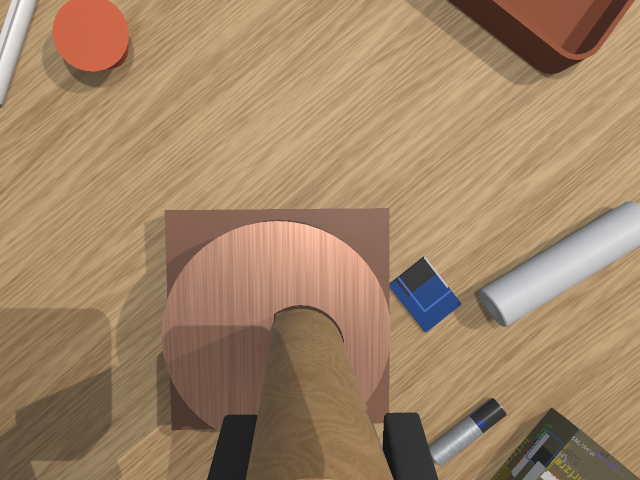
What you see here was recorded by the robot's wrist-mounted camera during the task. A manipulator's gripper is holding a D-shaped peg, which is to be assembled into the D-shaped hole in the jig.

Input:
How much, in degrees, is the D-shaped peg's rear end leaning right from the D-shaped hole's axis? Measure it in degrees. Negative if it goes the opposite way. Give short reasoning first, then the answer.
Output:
Leading end at (300, 351)
50 mm back along its center line: (302, 403)
If it were straight, that would be at (302, 403)
The difference has a component of 0.2 px right
At about 3.39 px/mm, that's 0.2 / 3.39 = 0.1 mm
Its rear end leans asin(0.1 / 50) = 0° that way
Answer: 0
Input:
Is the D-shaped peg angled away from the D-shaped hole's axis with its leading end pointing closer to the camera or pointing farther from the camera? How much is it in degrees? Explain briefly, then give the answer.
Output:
Leading end at (300, 351)
50 mm back along its center line: (302, 403)
If it were straight, that would be at (302, 403)
The difference has a component of 0.2 px closer to the camera
At about 3.29 px/mm, that's 0.2 / 3.29 = 0.1 mm
Its rear end leans asin(0.1 / 50) = 0° that way
Answer: 0 degrees
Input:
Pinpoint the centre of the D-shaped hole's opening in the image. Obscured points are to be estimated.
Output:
(300, 348)
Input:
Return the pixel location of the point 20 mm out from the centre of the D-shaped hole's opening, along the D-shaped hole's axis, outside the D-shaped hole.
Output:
(301, 365)
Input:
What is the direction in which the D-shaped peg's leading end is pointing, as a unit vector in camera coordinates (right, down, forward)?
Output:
[-0.05, -0.07, 1.00]
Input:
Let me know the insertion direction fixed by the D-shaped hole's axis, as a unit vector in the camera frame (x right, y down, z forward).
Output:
[-0.05, -0.07, 1.00]
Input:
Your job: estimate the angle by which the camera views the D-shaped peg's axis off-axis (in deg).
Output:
17 degrees
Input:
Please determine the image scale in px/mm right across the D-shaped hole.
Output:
2.4
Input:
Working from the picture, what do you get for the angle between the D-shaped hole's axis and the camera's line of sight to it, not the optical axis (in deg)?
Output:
17 degrees
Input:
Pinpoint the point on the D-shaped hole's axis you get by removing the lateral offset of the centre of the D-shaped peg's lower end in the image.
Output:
(300, 351)
